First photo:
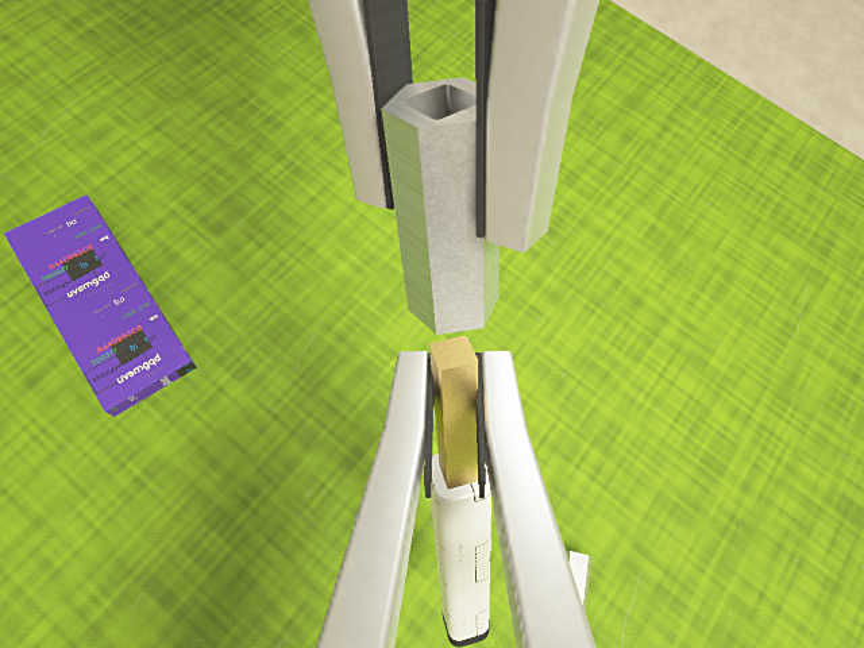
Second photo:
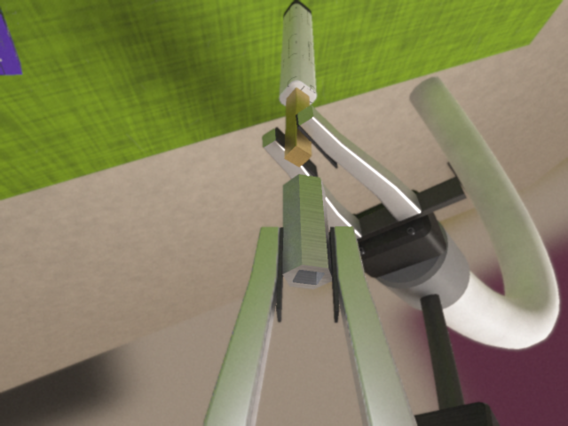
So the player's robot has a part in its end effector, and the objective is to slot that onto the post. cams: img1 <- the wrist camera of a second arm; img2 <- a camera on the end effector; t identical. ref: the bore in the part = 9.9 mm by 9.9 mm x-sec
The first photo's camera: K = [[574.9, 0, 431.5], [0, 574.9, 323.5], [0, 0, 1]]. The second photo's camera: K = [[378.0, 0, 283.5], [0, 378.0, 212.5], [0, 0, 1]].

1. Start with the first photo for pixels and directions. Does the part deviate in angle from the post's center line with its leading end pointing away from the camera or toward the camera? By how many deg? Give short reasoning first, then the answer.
If it were straight, the part would be seen about 50° from end-on
It's seen about 48° from end-on
Its tail end leans 50 - 48 = 2° toward the camera, so its leading end points away from the camera
So: away, 2°
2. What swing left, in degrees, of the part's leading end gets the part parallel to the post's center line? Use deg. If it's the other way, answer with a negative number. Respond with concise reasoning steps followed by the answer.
Leading end at [453, 304]
30 mm back along its center line: [446, 178]
If it were straight, that would be at [448, 173]
The difference has a component of 1.9 px left
At about 5.7 px/mm, that's 1.9 / 5.7 = 0.3 mm
Its tail end leans asin(0.3 / 30) = 1° that way, so its leading end points right
So: 1
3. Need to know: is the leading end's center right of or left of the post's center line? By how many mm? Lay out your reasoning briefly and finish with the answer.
Leading end at [453, 304], post at [453, 352]
Gap along the axis ≈ 17.6 mm
Pushed straight on, it lands at [456, 363]
Its miss has a component of 2.5 px right
Scale that way ≈ 4.28 px/mm
Offset = 2.5 / 4.28 = 0.6 mm
So: right, 0.6 mm
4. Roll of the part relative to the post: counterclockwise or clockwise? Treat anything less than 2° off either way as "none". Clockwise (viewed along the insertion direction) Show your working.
Across its leading end, its midline runs from [422, 323] to [483, 287]
Matched to the post, that would run from [415, 313] to [491, 296]
So it's rolled about 22° counterclockwise
So: counterclockwise
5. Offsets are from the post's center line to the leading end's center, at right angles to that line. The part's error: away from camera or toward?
Toward the camera.
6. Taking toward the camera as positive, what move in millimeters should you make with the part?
-3.7 mm
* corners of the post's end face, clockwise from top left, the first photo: [428, 343], [466, 335], [478, 361], [439, 370]
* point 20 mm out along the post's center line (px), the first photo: [450, 285]
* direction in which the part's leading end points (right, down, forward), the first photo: [0.07, 0.71, 0.70]
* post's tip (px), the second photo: [297, 157]
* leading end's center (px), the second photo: [304, 188]
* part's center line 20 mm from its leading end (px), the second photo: [305, 225]
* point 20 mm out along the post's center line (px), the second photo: [298, 188]
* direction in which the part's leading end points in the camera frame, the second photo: [0.00, -0.79, 0.62]
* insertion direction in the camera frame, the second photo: [0.02, -0.76, 0.65]
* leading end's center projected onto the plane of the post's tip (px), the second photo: [303, 161]
